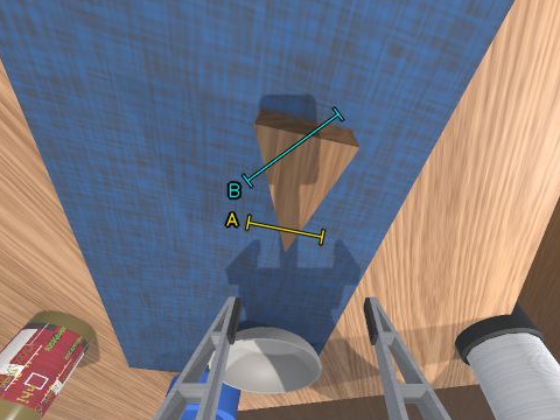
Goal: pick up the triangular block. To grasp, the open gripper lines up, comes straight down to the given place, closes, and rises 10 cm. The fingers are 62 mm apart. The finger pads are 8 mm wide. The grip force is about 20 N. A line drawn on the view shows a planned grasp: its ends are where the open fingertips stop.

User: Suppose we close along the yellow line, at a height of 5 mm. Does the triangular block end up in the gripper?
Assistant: Yes
